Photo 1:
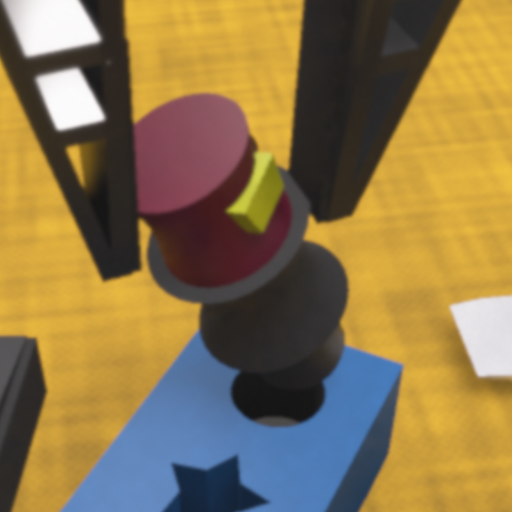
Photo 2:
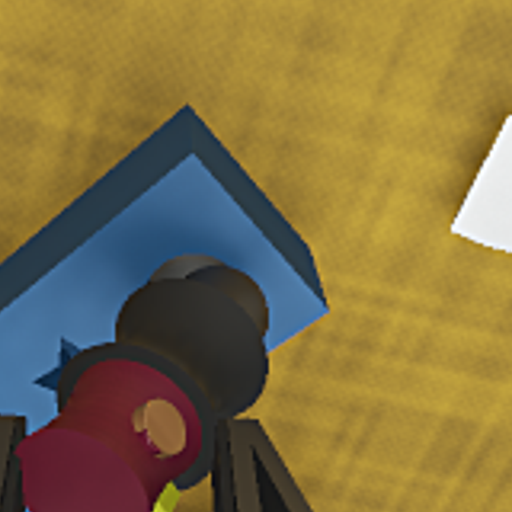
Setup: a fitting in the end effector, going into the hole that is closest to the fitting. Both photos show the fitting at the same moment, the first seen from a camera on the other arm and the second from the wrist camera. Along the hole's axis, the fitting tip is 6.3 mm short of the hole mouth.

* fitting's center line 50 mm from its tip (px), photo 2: (106, 457)
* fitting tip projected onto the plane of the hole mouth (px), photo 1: (301, 376)
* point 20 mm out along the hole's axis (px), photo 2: (196, 351)
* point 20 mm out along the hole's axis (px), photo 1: (281, 316)
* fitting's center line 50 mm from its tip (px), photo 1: (201, 190)
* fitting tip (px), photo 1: (303, 354)
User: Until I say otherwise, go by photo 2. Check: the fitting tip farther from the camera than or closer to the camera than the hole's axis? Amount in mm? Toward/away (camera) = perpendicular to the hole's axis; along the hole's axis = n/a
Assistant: closer, 1 mm
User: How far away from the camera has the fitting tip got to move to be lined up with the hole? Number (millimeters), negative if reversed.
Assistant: 1
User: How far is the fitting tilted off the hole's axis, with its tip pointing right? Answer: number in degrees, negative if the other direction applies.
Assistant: 25
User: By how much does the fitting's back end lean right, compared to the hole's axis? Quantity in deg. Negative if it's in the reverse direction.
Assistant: -25
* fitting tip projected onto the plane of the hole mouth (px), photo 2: (224, 289)
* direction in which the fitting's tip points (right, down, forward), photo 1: [0.40, 0.49, 0.77]
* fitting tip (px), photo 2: (226, 304)
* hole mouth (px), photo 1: (277, 391)
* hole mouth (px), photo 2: (192, 298)
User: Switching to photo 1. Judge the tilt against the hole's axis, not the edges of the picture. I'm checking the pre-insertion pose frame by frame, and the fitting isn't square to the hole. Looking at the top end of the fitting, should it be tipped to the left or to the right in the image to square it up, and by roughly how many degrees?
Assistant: To the right, about 21°
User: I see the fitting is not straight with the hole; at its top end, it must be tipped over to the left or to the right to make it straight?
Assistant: It must be tipped to the right.
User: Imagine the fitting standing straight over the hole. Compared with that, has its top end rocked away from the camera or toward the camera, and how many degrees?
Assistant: Toward the camera, 14 degrees.
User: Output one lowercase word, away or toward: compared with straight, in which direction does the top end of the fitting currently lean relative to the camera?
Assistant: toward
